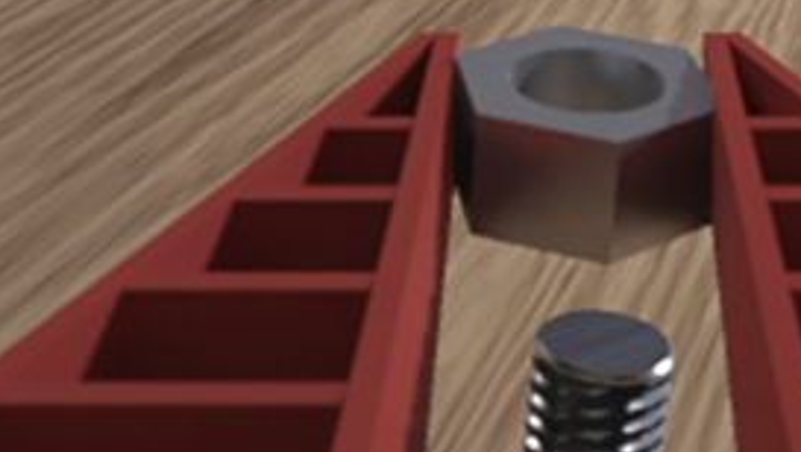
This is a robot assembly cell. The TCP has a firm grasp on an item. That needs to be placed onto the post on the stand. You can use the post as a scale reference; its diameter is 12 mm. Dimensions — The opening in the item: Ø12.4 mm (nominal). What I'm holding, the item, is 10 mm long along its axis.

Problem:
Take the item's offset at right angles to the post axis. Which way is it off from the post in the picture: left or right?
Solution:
Left

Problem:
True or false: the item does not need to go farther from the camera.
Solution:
False

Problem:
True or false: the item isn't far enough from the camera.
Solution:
True

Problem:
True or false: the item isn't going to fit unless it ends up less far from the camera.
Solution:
False

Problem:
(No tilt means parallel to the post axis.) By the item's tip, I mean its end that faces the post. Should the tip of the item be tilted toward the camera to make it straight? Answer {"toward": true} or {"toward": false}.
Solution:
{"toward": true}

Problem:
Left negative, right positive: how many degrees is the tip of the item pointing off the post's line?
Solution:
2°
